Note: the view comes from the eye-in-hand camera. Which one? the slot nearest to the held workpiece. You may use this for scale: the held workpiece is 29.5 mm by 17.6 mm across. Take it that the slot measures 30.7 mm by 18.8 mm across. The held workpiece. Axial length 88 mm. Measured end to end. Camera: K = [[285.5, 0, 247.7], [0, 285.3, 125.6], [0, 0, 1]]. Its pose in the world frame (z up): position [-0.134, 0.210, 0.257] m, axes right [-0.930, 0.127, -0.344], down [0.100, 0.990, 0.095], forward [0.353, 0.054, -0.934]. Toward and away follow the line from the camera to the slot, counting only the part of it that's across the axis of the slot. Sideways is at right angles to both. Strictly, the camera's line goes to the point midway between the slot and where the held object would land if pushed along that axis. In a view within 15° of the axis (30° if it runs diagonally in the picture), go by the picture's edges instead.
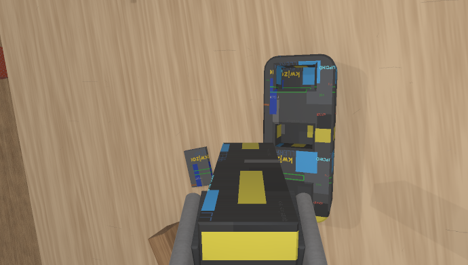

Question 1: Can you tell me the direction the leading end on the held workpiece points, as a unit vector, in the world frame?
[0.32, -0.15, -0.93]

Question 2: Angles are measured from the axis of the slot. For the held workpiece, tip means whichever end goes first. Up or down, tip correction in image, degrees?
Down 16°

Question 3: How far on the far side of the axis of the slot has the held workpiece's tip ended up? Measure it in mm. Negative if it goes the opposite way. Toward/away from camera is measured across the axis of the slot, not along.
13.0

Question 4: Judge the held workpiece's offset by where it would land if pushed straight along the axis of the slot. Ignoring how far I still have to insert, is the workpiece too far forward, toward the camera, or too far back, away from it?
It's too far back.

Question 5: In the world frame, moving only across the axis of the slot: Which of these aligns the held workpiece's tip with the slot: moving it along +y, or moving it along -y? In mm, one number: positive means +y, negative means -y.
-1.9

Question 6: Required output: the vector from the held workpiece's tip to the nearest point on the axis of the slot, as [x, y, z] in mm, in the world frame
[-13.5, -1.9, 0.0]

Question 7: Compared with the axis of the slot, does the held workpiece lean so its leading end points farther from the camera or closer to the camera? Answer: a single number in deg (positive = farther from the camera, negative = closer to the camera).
14

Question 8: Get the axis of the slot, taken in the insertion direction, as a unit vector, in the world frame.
[0.00, 0.00, -1.00]

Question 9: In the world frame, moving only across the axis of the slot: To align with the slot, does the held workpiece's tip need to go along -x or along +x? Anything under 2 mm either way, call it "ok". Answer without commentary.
-x

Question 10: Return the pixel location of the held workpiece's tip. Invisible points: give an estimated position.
(248, 156)

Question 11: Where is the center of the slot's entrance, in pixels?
(293, 136)

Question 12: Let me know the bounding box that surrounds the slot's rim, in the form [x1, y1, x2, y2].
[274, 124, 312, 149]

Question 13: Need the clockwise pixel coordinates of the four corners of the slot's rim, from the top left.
(274, 124), (312, 125), (312, 149), (274, 146)

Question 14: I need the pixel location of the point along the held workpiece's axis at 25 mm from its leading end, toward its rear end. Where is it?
(248, 172)

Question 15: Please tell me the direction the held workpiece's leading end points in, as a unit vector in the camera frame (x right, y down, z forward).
[0.00, -0.21, 0.98]

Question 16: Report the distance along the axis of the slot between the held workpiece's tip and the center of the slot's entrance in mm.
Hard to tell when looking along the axis: about 56 to 81 mm. A side view would settle it.

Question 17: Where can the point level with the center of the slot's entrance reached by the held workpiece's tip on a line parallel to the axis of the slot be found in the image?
(277, 140)
